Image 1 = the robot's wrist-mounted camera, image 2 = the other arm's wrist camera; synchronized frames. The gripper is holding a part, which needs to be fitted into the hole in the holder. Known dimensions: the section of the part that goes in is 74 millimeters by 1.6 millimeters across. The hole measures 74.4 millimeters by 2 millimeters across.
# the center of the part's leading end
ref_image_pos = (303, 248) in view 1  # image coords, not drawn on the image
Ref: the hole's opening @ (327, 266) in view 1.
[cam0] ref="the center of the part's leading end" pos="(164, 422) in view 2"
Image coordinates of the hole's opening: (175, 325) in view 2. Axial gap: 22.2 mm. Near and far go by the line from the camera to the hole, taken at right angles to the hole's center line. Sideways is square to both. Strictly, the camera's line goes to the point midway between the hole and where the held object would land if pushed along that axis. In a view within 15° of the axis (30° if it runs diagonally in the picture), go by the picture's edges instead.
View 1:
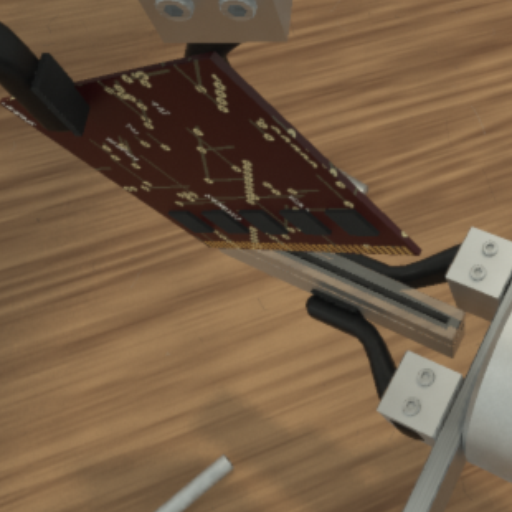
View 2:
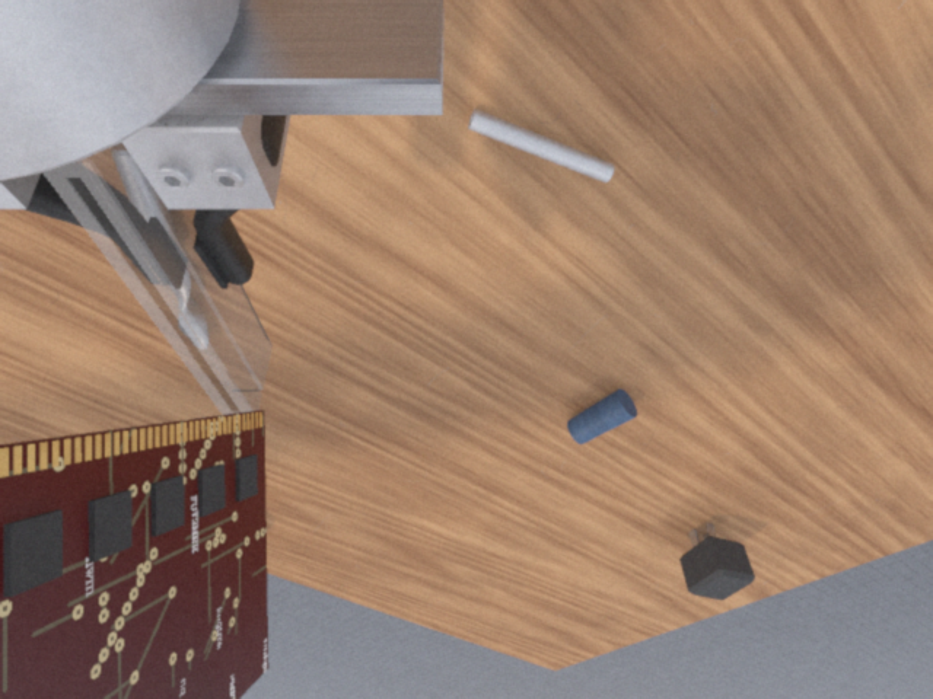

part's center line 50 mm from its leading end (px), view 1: (139, 120)
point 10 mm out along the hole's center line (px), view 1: (320, 252)
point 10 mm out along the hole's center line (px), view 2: (161, 366)
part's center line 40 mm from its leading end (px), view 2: (166, 647)
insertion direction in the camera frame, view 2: [0.00, -0.83, 0.56]
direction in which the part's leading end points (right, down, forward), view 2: [-0.03, -1.00, 0.04]
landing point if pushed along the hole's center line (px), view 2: (195, 324)
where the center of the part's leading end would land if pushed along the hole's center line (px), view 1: (320, 278)

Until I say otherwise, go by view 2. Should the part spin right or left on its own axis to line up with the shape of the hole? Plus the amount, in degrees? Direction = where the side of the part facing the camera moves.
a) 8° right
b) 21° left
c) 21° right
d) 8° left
a

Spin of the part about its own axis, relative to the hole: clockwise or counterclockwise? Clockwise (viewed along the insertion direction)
counterclockwise

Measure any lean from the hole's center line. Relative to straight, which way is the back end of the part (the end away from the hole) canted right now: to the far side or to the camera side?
Far side

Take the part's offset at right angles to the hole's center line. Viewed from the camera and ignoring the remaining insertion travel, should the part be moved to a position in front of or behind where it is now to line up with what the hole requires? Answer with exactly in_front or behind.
behind

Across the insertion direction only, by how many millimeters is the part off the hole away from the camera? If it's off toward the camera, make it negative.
-2.2 mm

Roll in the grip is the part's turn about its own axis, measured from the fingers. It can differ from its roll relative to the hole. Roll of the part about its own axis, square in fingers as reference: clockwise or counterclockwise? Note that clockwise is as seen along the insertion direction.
clockwise

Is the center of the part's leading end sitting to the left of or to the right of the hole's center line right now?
right

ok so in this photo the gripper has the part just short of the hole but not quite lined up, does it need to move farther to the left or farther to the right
farther to the left

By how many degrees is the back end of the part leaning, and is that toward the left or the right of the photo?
17°, toward the right.

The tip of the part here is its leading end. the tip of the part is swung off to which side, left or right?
left

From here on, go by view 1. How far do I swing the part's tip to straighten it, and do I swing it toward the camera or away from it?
26°, away from the camera

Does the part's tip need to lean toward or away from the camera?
It needs to lean away from the camera.

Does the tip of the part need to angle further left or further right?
Further left

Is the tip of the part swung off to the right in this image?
Yes.
